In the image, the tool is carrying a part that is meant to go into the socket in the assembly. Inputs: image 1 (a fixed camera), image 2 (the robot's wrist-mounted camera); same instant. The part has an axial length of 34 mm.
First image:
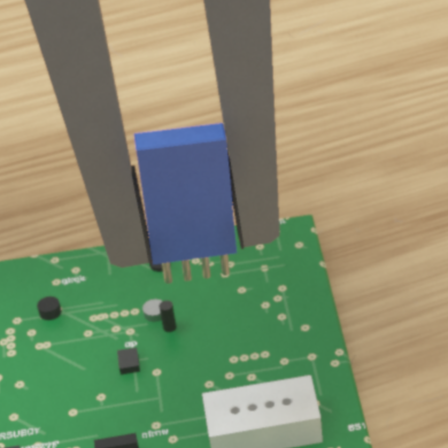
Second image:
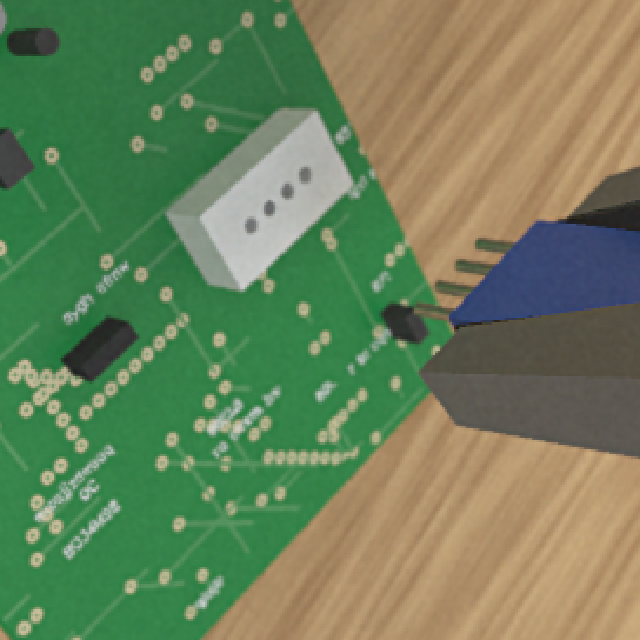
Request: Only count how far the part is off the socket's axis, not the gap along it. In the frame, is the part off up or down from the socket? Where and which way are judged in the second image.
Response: down

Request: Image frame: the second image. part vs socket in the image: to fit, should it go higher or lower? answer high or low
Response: high

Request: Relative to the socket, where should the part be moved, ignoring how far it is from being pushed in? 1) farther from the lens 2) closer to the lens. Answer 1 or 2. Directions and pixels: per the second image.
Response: 1

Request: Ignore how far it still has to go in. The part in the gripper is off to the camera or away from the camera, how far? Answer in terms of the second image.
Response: To the camera, 6 mm.

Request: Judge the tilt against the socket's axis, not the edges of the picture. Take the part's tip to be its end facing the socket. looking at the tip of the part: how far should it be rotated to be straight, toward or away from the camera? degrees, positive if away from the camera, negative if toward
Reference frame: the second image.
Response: +2°

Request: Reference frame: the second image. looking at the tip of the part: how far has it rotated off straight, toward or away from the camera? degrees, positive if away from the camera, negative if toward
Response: -2°
